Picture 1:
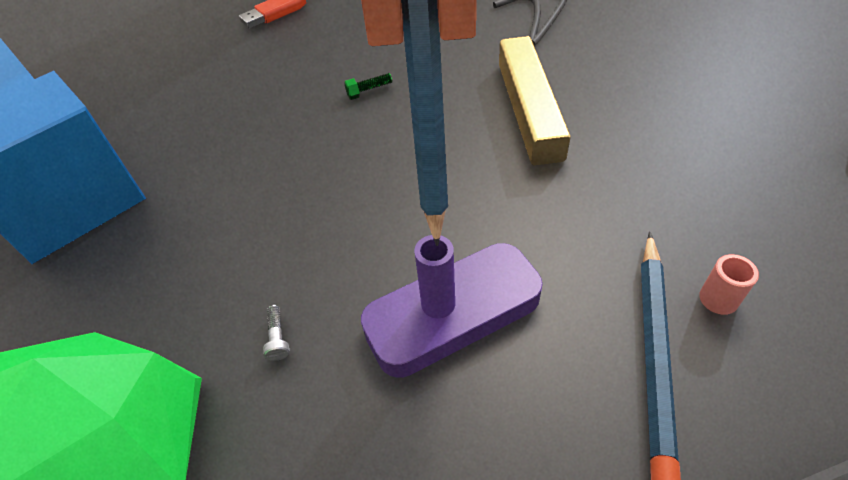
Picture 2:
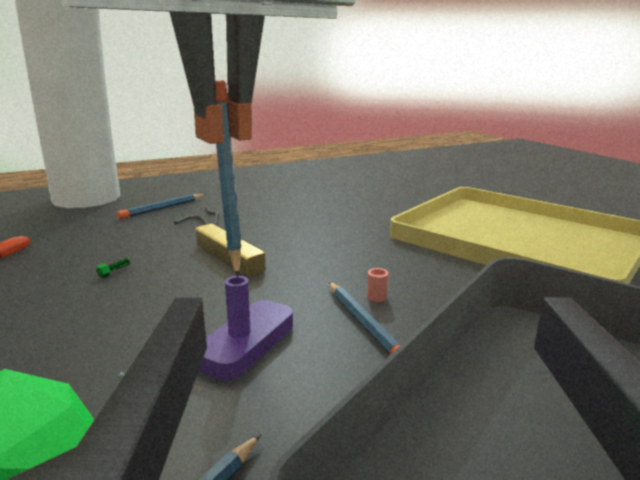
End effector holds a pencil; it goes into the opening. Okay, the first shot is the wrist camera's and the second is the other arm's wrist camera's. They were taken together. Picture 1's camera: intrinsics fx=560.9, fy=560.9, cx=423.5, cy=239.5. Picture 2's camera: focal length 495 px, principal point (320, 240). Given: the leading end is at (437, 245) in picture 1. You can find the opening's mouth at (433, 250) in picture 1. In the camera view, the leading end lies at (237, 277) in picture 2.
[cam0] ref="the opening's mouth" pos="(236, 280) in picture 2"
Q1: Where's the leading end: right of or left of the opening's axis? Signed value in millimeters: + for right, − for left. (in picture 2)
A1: 0.8
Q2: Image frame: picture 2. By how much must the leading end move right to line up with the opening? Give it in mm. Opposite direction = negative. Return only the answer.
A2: -0.8
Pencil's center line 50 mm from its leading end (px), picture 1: (427, 116)
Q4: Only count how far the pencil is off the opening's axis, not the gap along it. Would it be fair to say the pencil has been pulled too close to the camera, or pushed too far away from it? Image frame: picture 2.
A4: pushed
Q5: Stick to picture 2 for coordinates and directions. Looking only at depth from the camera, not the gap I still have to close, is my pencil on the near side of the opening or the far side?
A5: It's on the far side.
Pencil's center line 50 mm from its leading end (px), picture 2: (228, 189)
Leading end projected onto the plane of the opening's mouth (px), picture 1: (437, 248)
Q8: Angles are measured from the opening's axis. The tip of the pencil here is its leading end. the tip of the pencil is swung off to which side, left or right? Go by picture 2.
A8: right
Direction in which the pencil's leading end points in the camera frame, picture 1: [0.07, 0.69, 0.72]
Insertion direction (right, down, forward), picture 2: [-0.01, 0.93, 0.37]
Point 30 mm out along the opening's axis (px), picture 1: (428, 187)
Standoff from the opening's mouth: 1.6 mm
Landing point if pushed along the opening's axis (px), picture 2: (237, 279)
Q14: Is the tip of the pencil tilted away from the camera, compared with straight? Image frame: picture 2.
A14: No
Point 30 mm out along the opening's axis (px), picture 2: (233, 230)
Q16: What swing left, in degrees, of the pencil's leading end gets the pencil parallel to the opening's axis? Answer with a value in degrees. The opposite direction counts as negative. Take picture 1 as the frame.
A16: 0
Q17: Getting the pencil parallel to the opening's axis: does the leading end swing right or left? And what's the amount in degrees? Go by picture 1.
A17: 0 deg
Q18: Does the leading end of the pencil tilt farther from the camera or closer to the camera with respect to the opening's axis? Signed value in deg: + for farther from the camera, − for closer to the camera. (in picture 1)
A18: -5
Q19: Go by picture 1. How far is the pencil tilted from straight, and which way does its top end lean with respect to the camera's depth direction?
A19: 5 degrees, top end away from the camera
